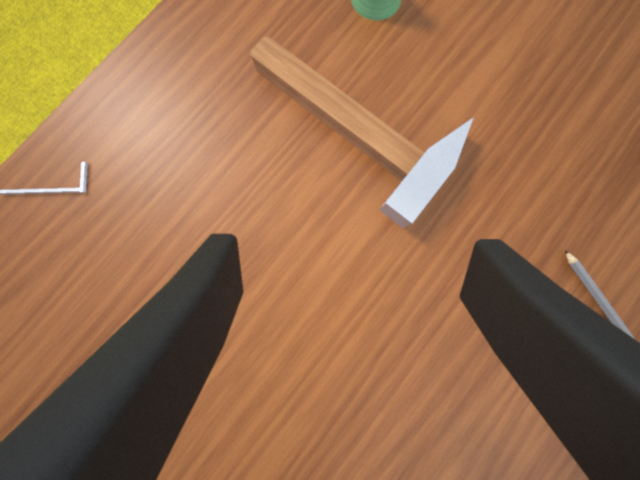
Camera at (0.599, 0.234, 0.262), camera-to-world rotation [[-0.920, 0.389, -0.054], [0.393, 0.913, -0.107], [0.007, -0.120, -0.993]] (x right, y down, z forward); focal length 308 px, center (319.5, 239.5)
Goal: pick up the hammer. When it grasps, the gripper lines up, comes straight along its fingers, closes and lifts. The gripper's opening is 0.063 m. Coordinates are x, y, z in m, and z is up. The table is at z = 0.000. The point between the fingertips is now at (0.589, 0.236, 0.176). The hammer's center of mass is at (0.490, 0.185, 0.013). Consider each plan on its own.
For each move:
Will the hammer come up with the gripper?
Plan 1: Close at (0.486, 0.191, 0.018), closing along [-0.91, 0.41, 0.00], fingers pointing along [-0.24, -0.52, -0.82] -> No
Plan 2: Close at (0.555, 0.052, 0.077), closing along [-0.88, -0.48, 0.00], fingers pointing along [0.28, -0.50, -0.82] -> No
